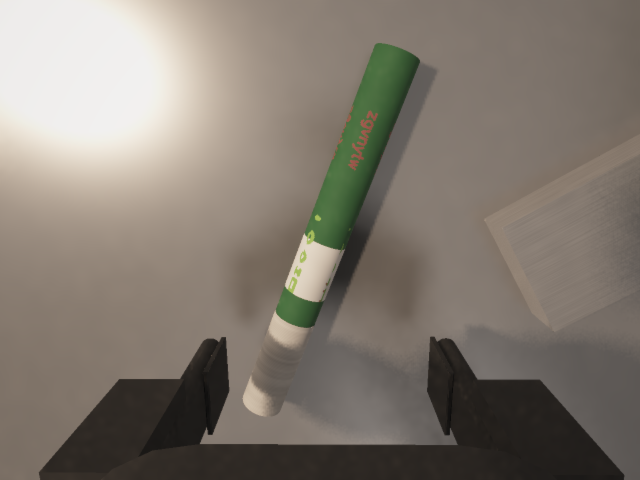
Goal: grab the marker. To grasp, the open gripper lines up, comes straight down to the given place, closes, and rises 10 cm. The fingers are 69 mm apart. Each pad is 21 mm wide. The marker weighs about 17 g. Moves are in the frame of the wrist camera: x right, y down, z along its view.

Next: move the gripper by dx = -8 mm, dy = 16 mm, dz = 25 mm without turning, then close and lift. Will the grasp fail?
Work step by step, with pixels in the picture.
Open fingertips: (221, 384) and (391, 384)
Their height above the table: 6 mm
Way in: clear.
The fingers overlap it by 10 mm from their tips.
Width at the pads: 20 mm
Once gripped, the pads press on it head-on.
Weight: about 17 g
Center of mass: (322, 246), 62 mm horizontally from the middle of where it's gripped
The pads can hold that.
Answer: No.
